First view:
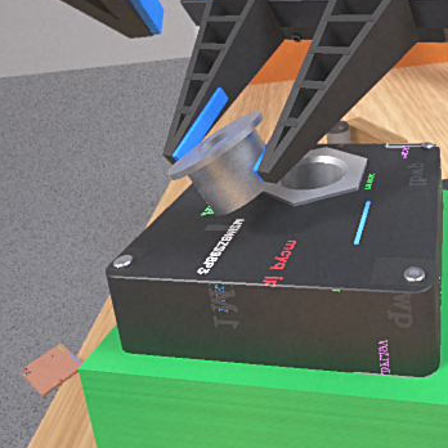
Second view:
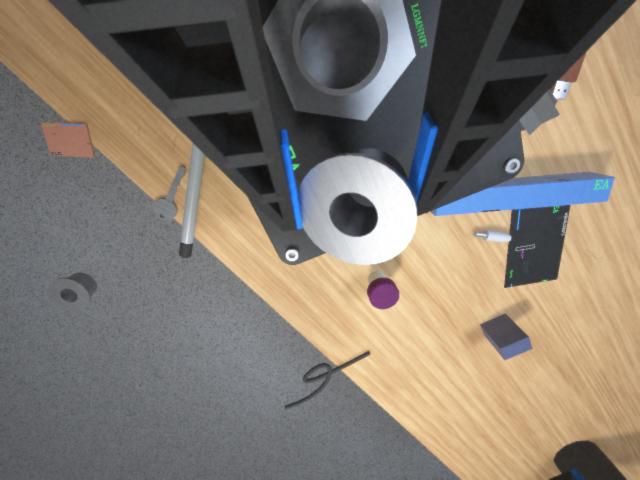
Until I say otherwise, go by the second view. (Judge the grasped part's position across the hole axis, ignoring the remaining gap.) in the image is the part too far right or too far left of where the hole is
too far right
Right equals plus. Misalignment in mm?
8 mm
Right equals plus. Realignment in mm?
-8 mm
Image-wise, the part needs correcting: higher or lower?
Higher
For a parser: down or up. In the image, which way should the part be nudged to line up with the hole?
up
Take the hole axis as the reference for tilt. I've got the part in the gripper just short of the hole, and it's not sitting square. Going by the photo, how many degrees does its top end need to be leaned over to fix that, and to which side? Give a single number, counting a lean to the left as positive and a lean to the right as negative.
-23.2°
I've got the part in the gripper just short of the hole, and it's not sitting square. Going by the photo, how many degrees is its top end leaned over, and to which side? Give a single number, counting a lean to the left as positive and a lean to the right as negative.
23.2°
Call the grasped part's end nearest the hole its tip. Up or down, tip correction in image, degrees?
Down 11.9°
